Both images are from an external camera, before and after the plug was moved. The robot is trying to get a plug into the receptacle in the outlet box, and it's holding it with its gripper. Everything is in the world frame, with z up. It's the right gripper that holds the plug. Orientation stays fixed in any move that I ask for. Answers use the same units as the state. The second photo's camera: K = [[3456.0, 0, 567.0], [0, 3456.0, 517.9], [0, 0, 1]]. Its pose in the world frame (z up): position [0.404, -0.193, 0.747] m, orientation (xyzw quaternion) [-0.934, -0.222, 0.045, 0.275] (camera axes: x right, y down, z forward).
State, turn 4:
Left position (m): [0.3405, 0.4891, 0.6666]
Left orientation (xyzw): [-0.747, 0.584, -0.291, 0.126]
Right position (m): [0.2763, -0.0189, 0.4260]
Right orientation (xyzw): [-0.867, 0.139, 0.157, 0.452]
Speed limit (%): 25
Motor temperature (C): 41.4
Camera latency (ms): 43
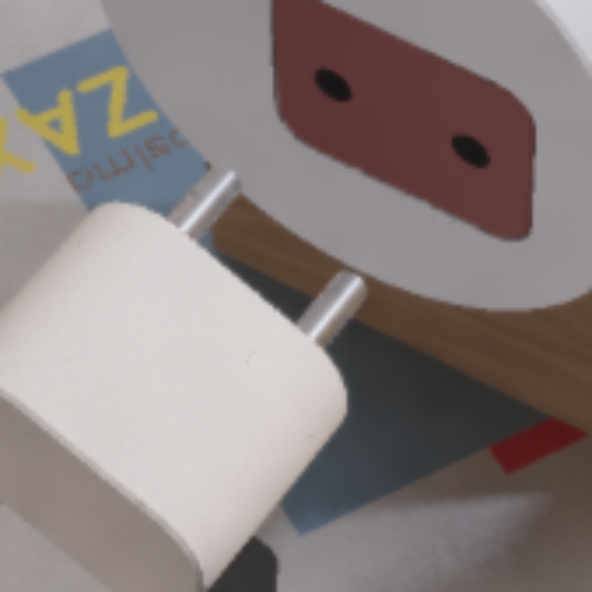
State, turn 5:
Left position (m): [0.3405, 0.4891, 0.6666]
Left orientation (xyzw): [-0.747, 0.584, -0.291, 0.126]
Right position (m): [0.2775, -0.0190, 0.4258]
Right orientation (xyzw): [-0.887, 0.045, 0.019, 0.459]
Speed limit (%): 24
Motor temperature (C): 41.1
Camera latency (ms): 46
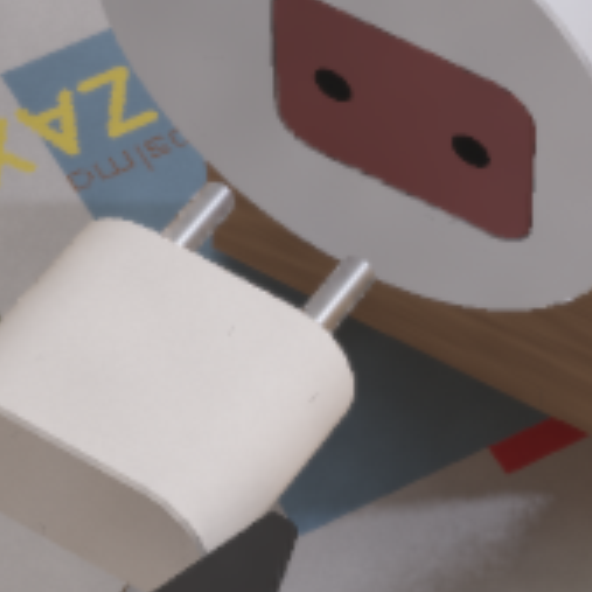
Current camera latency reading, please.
46 ms
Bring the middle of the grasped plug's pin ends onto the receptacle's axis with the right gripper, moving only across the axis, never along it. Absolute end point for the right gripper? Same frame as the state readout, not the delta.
[0.2803, -0.0192, 0.4271]
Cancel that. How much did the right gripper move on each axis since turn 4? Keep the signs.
[0.0012, -0.0001, -0.0002]
